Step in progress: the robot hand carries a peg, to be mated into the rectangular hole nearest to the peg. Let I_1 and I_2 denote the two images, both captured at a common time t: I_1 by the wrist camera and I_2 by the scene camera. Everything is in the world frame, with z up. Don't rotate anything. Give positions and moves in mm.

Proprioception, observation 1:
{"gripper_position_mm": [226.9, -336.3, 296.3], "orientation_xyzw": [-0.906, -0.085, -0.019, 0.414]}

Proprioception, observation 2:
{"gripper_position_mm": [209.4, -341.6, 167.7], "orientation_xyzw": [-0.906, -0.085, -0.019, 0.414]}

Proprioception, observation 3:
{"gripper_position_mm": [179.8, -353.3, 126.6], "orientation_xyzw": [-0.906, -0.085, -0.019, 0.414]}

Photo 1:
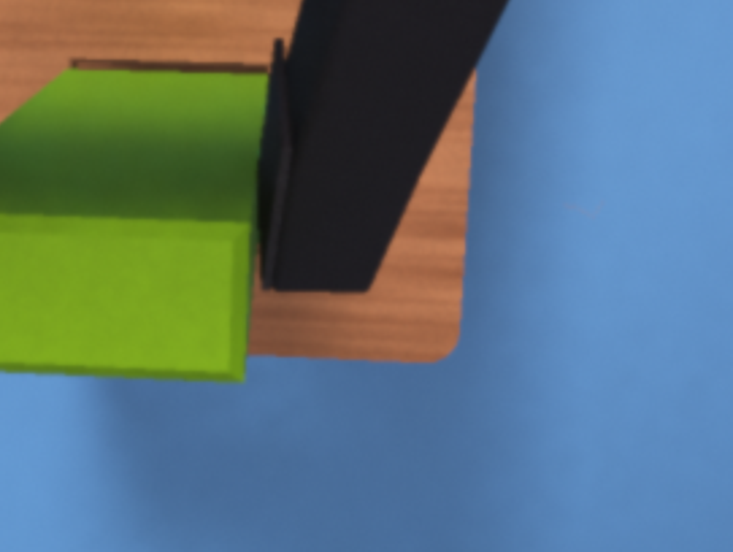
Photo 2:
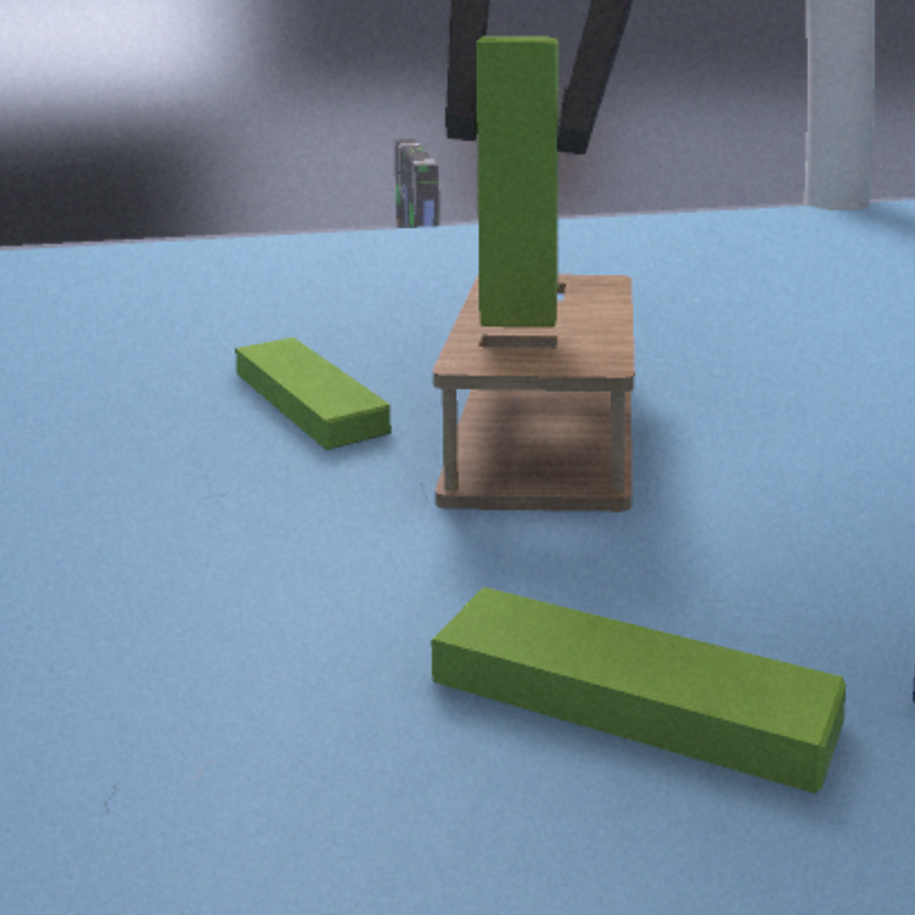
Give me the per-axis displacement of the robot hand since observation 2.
[-29.6, -11.7, -41.1]
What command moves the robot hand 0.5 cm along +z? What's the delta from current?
[0.0, 0.0, 5.0]
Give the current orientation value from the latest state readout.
[-0.906, -0.085, -0.019, 0.414]
